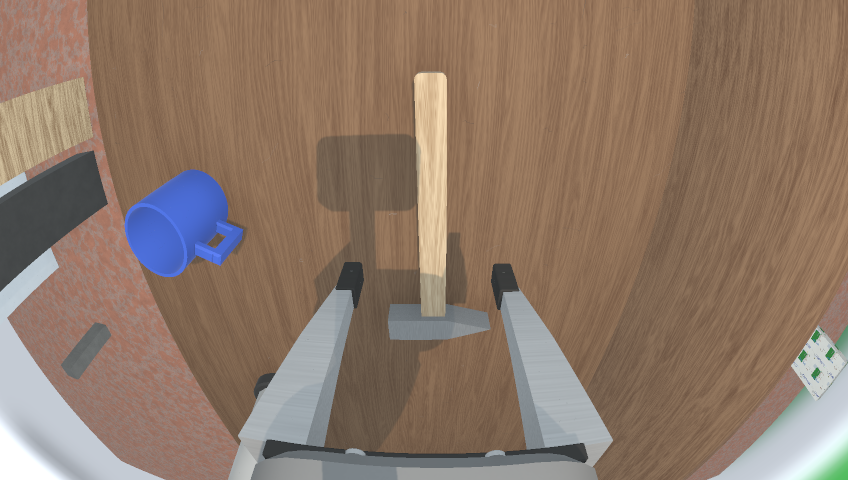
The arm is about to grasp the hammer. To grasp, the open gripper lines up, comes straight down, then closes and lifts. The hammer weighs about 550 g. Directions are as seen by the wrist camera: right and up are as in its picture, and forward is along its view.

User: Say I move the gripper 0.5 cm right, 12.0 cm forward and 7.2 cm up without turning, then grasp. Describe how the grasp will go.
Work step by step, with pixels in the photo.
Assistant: Open fingertips: [393, 172] and [470, 173]
Their height above the table: 1.4 cm
Way in: clear.
The fingers overlap it by 0.6 cm from their tips.
Width at the pads: 2.4 cm
Once gripped, the pads press on it head-on.
Weight: about 550 g
Center of mass: [430, 309], 14.9 cm horizontally from the middle of where it's gripped
That's more twist than the pads can resist.
Answer: It swings in the fingers, since they grip too far from its center of mass.

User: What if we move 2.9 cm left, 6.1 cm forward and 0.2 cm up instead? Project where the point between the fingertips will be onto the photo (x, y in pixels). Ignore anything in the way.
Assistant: [383, 261]

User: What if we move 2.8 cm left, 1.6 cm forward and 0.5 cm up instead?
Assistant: [375, 260]

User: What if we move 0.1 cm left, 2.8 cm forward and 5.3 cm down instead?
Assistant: [425, 357]

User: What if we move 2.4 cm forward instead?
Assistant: [426, 269]
